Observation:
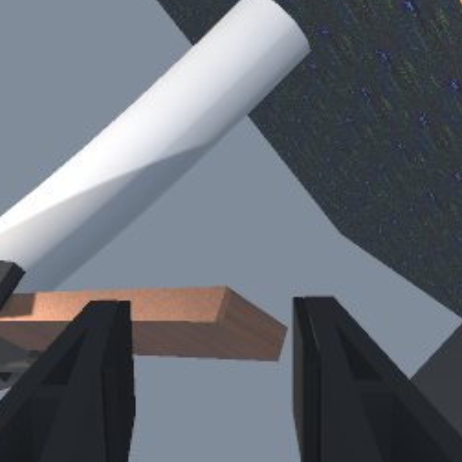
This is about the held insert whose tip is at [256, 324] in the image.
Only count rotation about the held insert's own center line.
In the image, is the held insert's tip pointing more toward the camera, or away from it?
toward
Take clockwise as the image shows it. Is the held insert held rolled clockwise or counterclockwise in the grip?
counterclockwise
